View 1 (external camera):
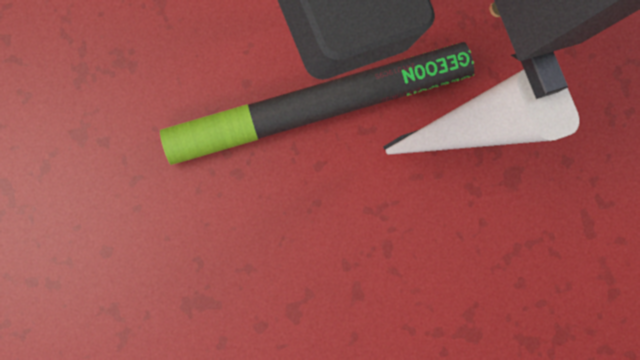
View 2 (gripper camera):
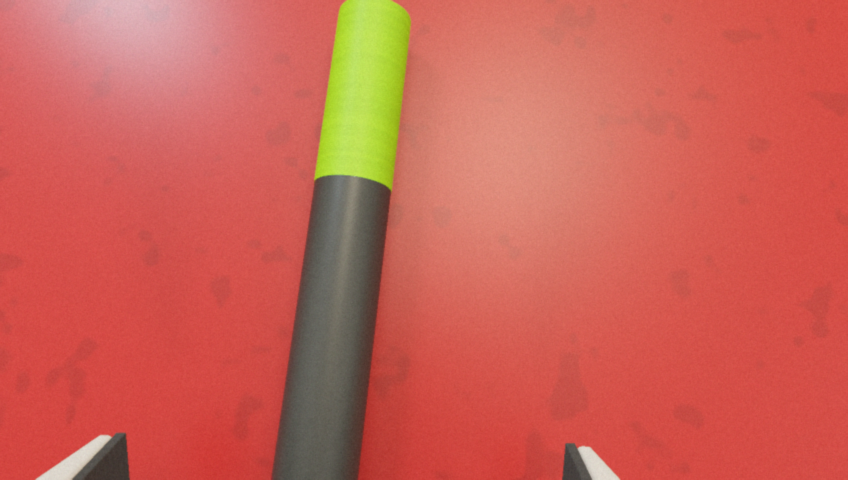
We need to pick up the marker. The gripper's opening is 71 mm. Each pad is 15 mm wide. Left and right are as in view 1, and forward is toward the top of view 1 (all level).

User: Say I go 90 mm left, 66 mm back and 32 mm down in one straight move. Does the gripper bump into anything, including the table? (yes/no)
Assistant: yes
